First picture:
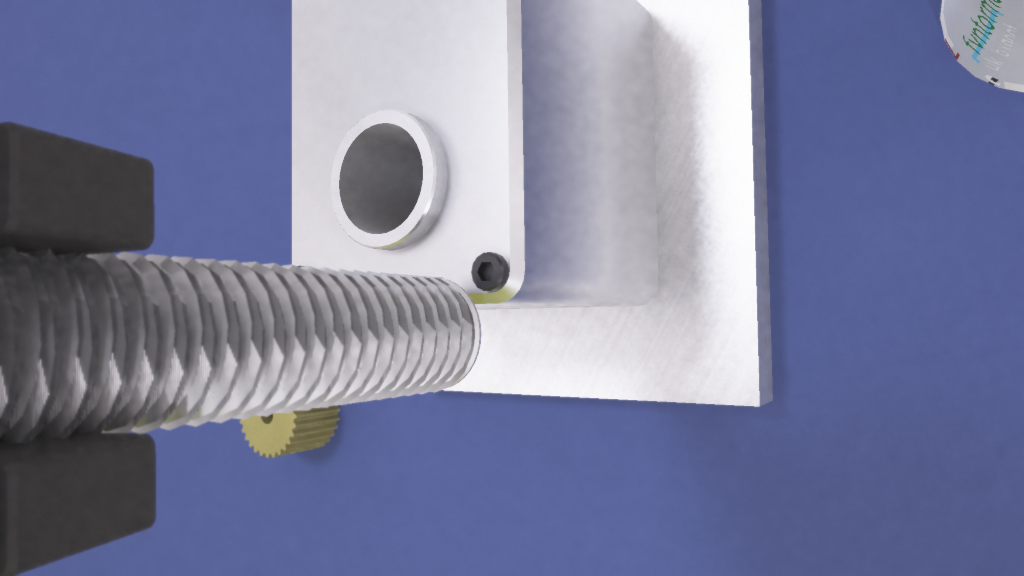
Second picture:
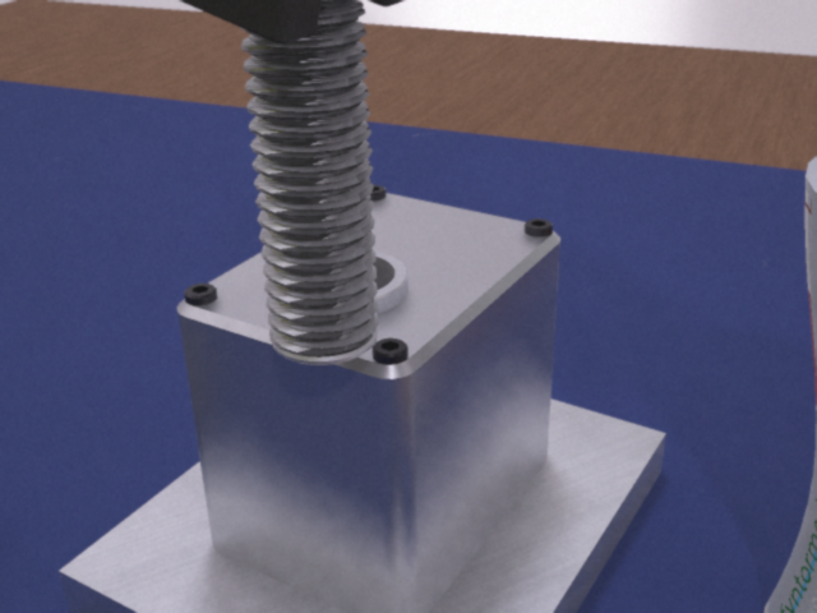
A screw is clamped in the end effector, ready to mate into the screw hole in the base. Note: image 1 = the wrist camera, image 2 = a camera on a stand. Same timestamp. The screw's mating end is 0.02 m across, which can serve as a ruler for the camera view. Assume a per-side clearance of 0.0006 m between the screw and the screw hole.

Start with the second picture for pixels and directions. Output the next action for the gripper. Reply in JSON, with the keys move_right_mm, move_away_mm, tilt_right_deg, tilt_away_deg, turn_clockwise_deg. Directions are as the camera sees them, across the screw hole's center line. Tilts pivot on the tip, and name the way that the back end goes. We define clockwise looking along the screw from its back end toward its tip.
{"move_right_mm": 4.8, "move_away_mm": 32.9, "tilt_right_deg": 0, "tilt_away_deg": 0, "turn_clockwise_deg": 0}
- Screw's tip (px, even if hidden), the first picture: (437, 333)
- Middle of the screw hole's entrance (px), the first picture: (379, 178)
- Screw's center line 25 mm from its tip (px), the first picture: (330, 336)
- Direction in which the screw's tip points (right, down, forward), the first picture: [0.54, 0.04, 0.84]
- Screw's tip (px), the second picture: (324, 339)
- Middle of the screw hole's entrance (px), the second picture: (345, 273)
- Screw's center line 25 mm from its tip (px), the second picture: (315, 210)
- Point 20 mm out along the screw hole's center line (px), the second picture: (340, 185)
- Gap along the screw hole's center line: 3.2 mm
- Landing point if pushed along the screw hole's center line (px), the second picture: (326, 354)
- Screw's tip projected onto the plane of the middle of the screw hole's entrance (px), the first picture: (448, 333)
